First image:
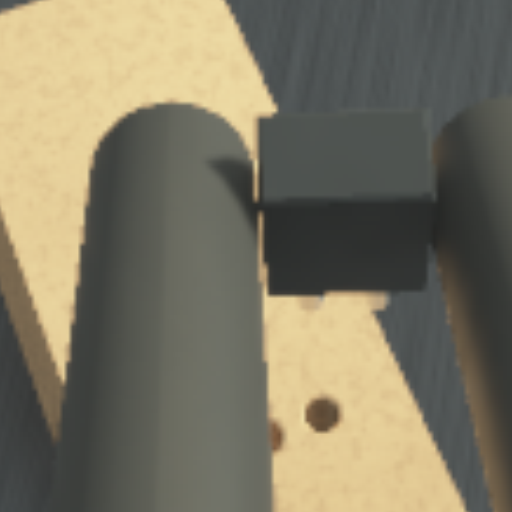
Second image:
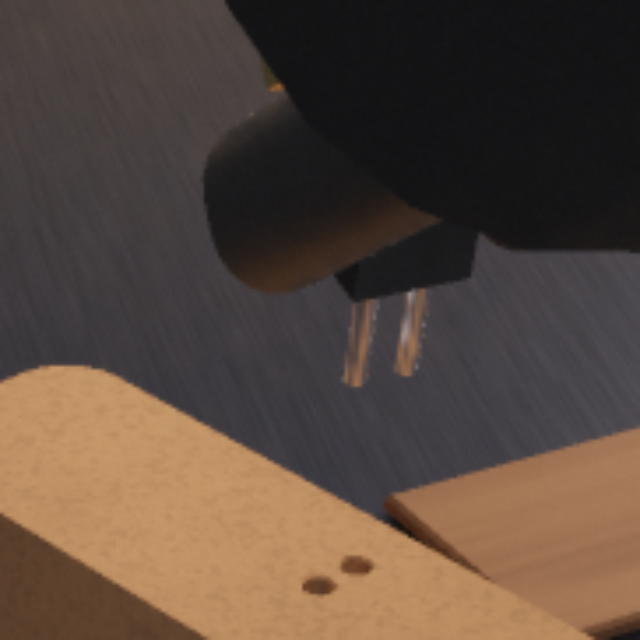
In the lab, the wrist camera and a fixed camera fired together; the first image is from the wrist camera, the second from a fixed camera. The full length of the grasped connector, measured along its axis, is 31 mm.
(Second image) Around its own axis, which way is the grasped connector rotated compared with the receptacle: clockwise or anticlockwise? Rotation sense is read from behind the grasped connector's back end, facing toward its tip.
clockwise

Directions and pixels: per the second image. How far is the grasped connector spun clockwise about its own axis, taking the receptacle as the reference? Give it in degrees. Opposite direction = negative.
20.5

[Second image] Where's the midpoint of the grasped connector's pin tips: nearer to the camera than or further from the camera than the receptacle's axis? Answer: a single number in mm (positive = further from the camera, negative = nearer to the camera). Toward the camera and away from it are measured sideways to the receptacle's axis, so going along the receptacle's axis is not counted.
3.4

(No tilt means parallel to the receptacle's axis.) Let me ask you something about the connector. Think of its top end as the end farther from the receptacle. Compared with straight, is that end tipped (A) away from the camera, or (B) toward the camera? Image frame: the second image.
B

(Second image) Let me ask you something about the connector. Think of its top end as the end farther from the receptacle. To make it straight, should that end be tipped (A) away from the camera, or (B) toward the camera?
A

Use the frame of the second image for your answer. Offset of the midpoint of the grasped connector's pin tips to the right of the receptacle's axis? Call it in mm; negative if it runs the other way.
2.1

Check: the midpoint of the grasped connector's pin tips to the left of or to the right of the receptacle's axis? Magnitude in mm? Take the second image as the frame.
right, 2.1 mm

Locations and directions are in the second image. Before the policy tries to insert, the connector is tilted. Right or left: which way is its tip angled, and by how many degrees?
Left, 2.5 degrees

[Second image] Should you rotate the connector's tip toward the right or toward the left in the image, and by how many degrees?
Toward the right, 2.5°
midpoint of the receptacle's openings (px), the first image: [293, 424]
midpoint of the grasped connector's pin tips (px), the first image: [343, 298]
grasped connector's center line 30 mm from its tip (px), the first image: [344, 157]
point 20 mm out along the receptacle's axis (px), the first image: [297, 315]
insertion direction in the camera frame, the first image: [0.02, 0.65, 0.76]
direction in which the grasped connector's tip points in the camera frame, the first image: [0.06, 0.52, 0.85]
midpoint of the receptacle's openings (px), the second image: [336, 575]
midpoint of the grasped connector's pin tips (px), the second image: [380, 374]
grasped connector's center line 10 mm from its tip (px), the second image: [395, 279]
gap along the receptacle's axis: 18.8 mm
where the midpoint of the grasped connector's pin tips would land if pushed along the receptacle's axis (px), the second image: [361, 557]
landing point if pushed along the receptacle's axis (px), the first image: [335, 401]

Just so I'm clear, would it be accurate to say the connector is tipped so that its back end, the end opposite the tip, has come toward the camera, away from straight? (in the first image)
Yes

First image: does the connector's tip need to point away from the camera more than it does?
no
